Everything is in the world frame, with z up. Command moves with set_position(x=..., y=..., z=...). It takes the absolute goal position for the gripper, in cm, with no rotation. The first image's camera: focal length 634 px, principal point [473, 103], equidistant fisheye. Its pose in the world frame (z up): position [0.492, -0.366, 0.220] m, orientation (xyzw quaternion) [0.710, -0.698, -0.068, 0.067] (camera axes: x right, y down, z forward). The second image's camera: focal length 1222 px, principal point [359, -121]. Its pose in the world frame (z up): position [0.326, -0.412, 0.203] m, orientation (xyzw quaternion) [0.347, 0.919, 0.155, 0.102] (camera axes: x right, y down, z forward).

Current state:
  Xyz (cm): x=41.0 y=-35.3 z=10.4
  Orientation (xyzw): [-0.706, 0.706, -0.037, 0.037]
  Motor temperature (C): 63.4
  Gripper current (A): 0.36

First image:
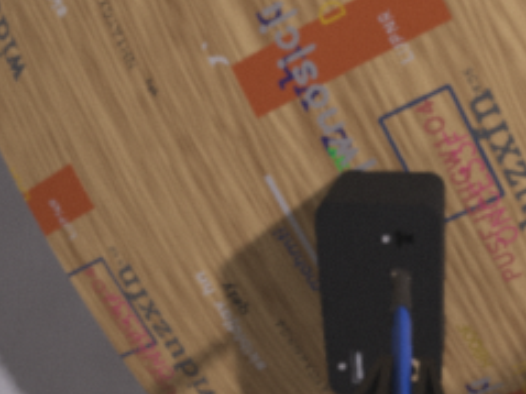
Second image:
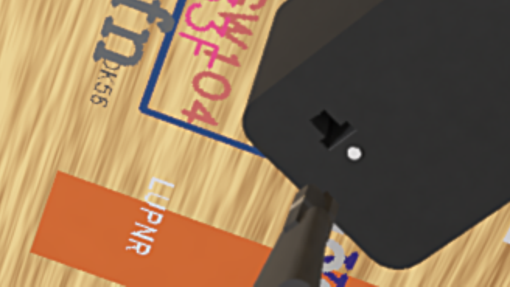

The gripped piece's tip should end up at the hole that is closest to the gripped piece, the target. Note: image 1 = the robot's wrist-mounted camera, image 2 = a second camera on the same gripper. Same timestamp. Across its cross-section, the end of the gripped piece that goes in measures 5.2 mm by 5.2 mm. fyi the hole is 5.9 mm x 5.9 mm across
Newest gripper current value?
0.36 A
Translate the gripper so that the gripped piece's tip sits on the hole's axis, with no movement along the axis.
set_position(x=41.2, y=-35.2, z=10.4)
